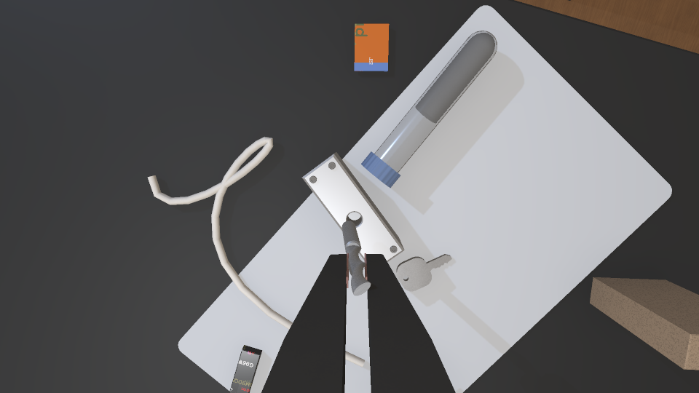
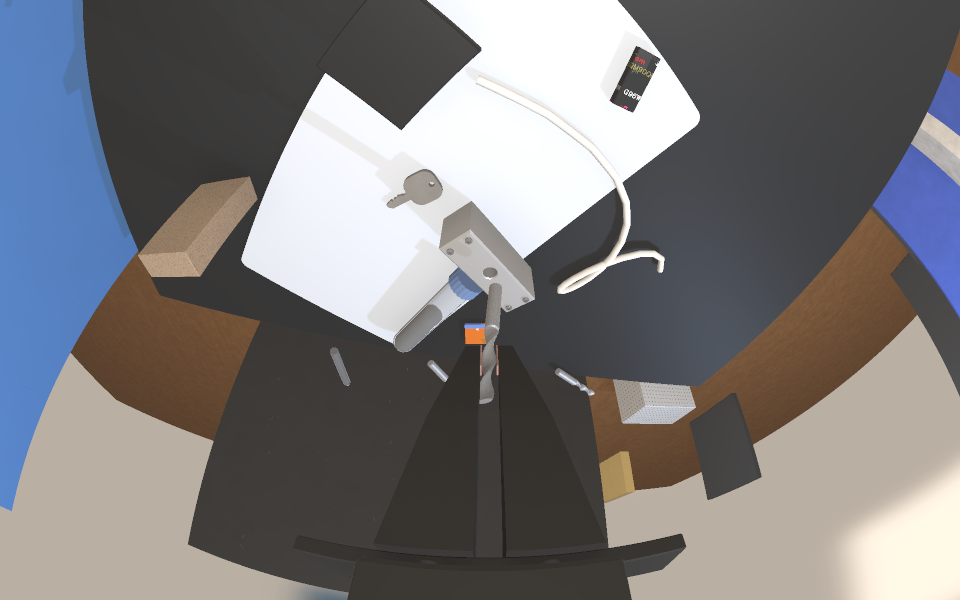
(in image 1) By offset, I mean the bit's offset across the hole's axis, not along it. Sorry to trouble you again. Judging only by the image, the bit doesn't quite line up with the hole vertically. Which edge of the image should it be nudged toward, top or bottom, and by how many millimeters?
Top, 1.6 mm
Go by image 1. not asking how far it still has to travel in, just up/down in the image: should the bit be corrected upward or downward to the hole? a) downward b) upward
b
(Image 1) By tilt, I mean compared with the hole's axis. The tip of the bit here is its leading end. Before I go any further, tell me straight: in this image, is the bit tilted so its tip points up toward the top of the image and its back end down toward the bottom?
Yes
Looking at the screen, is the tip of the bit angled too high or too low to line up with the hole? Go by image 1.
Too high
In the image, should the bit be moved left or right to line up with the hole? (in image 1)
Right
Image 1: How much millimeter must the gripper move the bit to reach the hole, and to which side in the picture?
3.7 mm to the right
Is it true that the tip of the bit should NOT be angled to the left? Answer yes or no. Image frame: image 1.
yes
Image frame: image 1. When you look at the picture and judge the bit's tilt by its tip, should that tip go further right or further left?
The tip should go further right.
